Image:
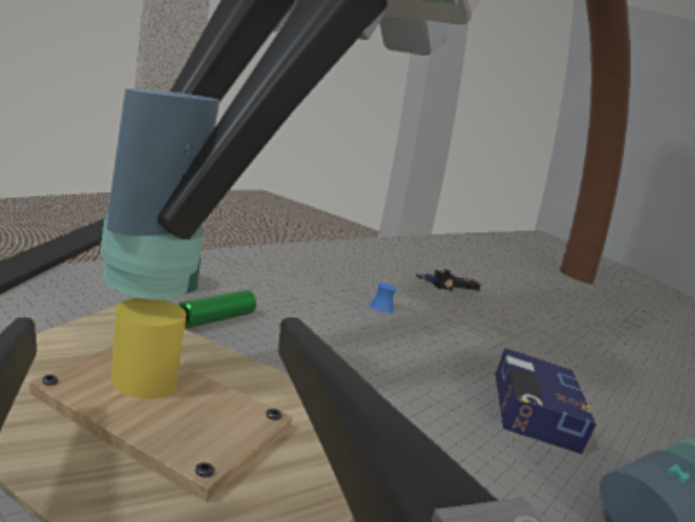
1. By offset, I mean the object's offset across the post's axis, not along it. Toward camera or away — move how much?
9 mm toward the camera.
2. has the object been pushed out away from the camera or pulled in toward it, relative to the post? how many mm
pushed out away from the camera, 9 mm
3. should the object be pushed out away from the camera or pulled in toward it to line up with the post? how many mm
pulled in toward the camera, 9 mm
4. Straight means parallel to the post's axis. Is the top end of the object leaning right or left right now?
Right
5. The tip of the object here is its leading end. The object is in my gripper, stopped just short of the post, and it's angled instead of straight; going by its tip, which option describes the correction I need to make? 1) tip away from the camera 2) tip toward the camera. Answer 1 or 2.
2
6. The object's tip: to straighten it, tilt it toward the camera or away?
Toward, by 2°.
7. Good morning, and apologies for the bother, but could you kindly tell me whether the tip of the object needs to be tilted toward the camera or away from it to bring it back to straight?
Toward
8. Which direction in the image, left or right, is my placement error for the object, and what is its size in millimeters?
Left, 3 mm
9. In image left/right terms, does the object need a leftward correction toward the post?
No
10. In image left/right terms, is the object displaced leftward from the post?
Yes
